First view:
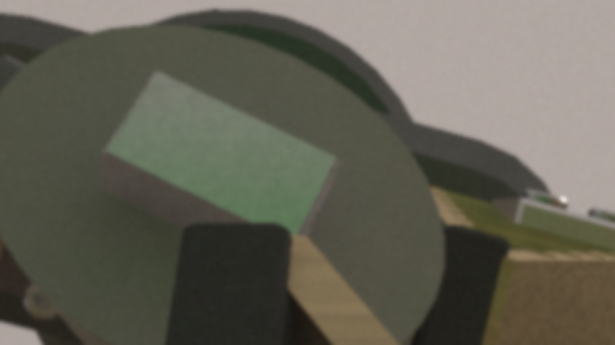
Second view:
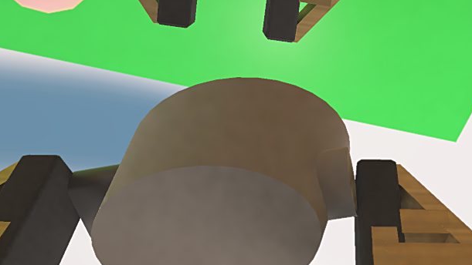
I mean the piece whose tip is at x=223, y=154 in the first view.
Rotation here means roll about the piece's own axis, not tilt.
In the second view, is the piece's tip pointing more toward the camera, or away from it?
Away
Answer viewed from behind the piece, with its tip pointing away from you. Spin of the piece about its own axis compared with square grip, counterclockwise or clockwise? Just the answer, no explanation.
Counterclockwise
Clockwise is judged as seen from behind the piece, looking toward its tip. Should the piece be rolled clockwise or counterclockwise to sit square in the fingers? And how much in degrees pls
12 degrees clockwise
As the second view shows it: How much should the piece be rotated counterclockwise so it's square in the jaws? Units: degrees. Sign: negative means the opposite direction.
-12
